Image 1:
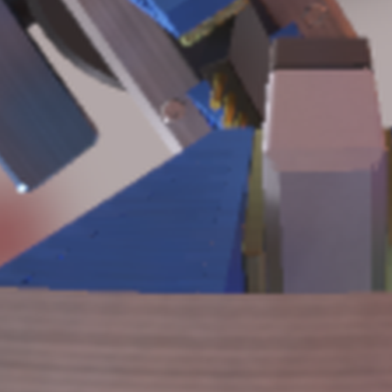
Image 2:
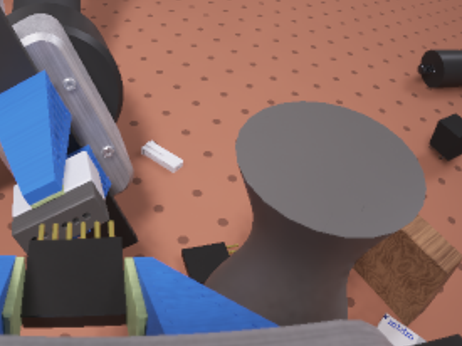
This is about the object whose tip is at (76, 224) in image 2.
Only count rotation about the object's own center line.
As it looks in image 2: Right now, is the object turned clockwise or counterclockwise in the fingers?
counterclockwise
